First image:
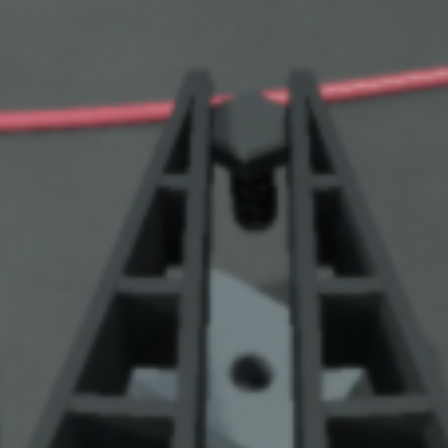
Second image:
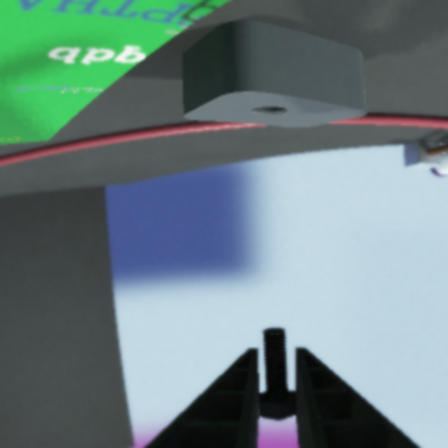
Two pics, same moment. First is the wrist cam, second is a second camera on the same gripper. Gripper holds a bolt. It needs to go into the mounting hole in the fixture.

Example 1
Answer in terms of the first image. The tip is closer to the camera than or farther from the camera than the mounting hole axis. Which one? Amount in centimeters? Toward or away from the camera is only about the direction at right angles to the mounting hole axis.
farther, 0.27 cm
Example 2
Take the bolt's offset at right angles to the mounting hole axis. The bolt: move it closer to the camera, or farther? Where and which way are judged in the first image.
Closer
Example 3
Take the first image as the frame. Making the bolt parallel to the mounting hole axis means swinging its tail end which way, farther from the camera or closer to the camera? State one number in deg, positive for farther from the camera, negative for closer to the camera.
1
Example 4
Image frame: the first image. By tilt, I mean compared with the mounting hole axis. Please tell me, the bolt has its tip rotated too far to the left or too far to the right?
Too far to the right.
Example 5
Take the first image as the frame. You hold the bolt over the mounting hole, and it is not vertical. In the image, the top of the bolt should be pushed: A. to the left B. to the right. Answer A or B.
B
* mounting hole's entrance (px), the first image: (253, 371)
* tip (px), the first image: (255, 215)
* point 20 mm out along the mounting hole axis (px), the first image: (253, 326)
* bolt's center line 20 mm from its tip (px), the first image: (249, 132)
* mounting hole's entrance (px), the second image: (268, 110)
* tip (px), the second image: (274, 330)
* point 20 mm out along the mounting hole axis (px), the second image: (271, 198)
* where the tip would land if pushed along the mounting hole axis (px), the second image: (267, 113)
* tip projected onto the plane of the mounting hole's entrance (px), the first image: (253, 358)
